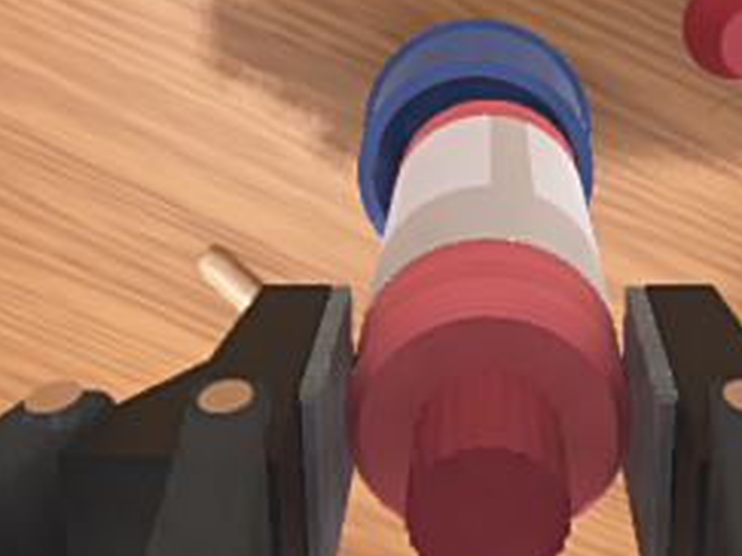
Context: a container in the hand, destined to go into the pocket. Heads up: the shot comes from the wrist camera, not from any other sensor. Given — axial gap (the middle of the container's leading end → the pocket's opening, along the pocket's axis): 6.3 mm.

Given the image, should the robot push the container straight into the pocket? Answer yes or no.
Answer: No. Shift the container 2.4 mm to the left. Then slide it straight in.
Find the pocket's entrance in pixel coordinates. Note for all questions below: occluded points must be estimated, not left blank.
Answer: (475, 175)
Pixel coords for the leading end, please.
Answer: (488, 180)
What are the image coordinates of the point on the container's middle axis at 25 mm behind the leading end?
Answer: (488, 246)
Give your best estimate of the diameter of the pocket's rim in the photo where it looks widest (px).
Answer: 205 px
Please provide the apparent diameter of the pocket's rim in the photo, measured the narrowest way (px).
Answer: 191 px
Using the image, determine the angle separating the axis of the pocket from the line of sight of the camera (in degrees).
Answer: 23°
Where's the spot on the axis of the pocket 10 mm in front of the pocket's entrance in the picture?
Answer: (474, 197)
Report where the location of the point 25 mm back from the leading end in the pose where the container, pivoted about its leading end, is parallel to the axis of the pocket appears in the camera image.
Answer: (488, 246)
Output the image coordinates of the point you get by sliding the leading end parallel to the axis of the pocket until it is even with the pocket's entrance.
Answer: (488, 167)
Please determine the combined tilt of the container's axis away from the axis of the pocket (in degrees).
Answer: 0°
